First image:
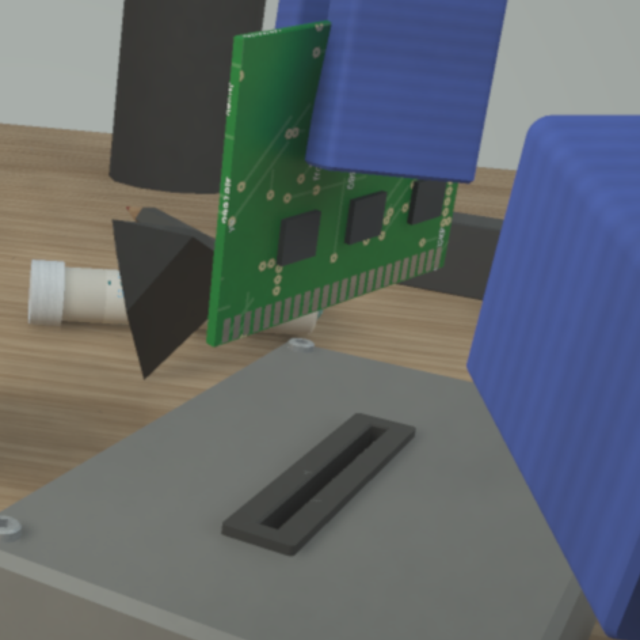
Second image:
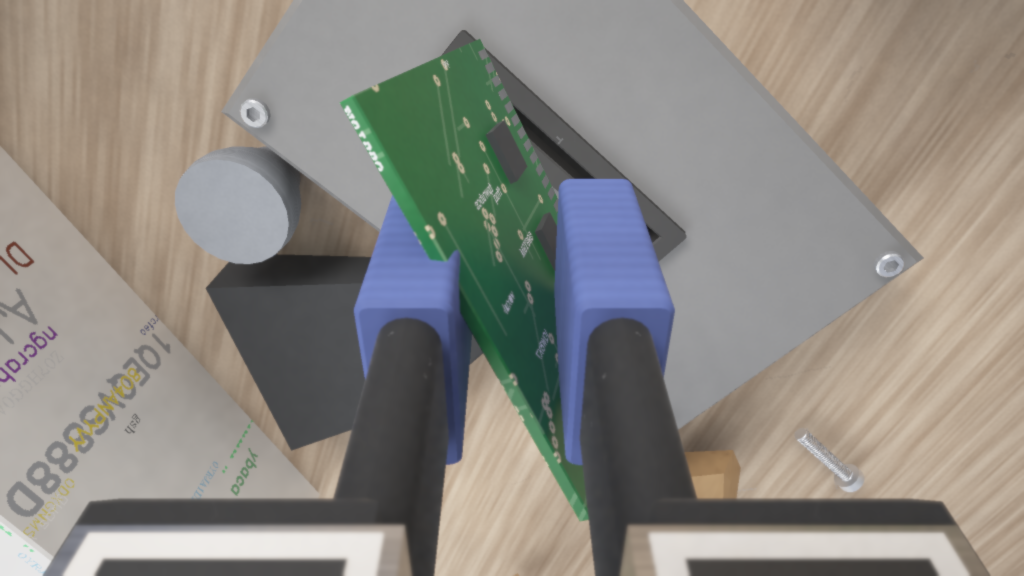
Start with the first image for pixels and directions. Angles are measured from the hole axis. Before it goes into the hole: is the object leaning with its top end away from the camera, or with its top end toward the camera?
toward
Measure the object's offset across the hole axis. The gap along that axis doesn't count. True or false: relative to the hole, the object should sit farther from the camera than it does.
True
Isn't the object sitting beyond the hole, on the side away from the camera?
No
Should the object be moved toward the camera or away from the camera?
away from the camera
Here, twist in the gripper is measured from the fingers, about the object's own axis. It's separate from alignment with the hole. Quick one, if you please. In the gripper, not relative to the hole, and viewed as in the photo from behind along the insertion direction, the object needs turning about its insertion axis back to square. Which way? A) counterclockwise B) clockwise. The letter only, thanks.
B
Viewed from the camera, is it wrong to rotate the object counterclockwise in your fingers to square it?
Yes
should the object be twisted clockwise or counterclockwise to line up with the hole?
counterclockwise
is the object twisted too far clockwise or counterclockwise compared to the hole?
clockwise
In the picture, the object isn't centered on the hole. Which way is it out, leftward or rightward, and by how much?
Leftward, 3 mm
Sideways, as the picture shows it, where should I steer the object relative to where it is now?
Further right
